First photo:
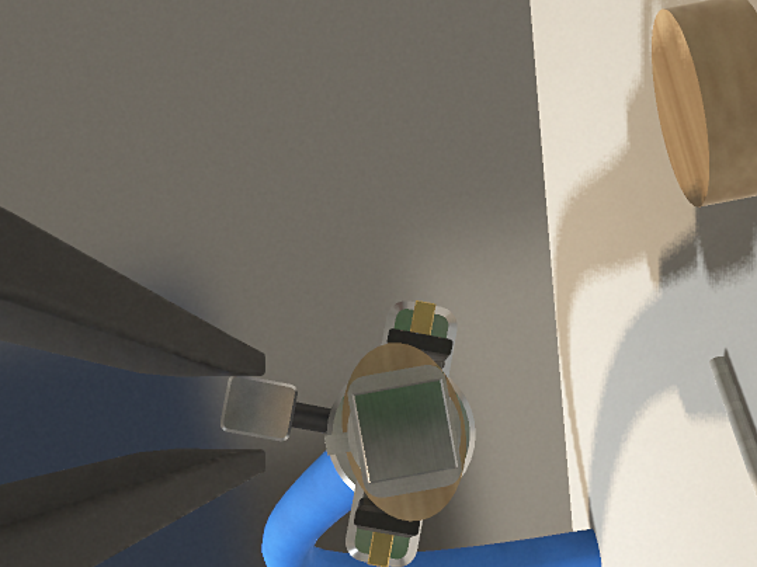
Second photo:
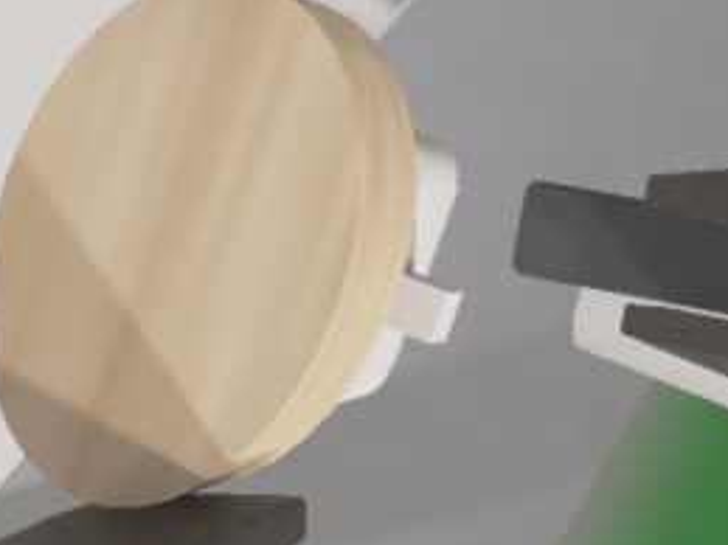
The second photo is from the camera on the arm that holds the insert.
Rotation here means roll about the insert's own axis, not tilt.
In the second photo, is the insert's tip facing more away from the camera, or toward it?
away

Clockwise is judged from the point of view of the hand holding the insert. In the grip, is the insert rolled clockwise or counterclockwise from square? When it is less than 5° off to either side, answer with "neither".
clockwise

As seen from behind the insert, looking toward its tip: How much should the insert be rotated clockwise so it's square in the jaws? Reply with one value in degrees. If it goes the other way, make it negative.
-21

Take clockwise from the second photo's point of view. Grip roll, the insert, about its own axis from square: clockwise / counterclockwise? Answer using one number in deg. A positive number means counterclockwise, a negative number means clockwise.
-21

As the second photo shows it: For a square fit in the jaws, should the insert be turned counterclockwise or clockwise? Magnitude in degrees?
counterclockwise, 21°
